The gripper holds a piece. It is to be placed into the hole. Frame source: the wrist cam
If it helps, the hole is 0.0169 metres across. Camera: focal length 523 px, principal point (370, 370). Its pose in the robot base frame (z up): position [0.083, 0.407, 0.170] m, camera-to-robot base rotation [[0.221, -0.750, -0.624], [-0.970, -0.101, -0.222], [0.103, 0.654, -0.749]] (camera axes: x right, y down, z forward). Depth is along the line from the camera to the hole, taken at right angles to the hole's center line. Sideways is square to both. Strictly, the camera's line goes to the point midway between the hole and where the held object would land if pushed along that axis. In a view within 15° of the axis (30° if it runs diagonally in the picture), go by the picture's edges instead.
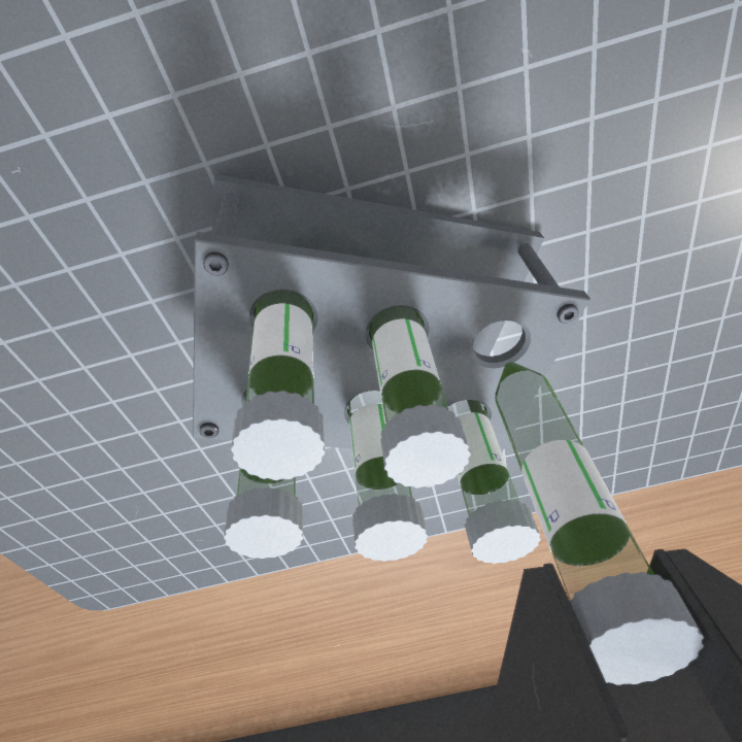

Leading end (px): (510, 367)
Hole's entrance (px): (500, 344)
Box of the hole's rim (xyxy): [474, 323, 527, 365]
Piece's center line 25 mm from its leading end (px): (533, 416)
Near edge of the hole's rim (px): (491, 326)
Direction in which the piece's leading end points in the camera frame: [-0.02, -0.54, 0.84]
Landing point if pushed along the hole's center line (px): (503, 352)
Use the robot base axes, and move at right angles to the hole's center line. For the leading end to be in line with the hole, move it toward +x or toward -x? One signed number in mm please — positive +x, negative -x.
3.0
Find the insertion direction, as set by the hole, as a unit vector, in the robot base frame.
[0.00, 0.00, -1.00]
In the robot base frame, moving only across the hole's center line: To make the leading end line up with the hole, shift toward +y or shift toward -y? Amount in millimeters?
2.4 mm +y
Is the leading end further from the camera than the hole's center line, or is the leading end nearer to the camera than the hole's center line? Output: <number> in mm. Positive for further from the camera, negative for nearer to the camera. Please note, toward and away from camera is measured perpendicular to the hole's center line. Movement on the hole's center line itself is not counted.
3.8
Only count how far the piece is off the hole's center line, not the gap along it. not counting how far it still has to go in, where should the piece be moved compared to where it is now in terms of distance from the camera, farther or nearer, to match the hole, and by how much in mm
nearer, 3.8 mm
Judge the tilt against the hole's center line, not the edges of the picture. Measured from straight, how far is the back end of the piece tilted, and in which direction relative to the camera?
10°, toward the camera
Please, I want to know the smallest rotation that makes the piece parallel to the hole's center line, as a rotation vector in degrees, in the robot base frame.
[7, -7, 0]
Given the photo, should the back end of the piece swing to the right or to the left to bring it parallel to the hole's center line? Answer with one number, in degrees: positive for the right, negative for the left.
0
